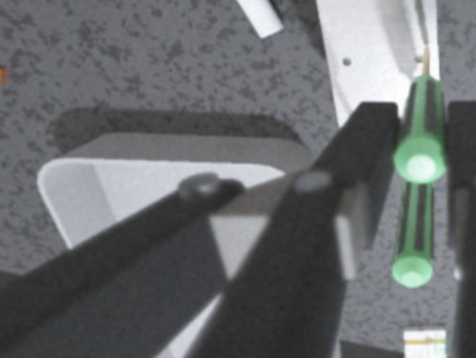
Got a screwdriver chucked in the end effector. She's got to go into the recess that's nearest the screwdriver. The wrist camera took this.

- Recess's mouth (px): (419, 59)
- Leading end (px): (427, 49)
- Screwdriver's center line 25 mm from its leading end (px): (426, 63)
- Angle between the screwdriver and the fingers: 4°
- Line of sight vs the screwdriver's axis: 13°

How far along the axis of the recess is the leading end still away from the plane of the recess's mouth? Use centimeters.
Hard to tell when looking along the axis: roughly 0.00 to 1.20 cm. A side view would settle it.
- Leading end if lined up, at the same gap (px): (418, 61)
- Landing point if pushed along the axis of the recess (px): (427, 48)
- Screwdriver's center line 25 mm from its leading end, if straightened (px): (425, 63)

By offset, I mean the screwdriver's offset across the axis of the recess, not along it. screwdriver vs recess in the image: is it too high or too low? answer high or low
high

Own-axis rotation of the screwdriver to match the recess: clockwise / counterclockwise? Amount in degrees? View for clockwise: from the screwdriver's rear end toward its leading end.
Hard to tell from this view: somewhere between 35° clockwise and 8° counterclockwise. A closer look or another angle would help.

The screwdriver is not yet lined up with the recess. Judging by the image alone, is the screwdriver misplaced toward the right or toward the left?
Toward the right

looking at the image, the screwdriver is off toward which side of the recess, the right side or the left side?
the right side

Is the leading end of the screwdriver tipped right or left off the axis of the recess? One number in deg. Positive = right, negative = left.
-1
